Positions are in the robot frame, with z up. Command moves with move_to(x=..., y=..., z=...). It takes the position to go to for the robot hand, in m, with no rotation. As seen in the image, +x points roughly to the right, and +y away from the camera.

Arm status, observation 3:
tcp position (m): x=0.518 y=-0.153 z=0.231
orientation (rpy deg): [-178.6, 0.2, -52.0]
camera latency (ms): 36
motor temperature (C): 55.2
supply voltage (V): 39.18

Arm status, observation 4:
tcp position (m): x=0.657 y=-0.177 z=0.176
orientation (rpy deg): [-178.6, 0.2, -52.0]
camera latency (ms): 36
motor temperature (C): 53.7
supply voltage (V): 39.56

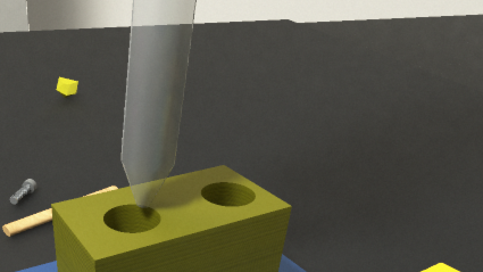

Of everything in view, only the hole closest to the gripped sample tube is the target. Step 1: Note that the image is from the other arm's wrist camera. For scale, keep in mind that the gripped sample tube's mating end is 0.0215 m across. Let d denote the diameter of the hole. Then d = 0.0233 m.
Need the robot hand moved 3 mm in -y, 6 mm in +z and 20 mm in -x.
move_to(x=0.637, y=-0.180, z=0.182)
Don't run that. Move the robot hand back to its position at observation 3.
move_to(x=0.518, y=-0.153, z=0.231)
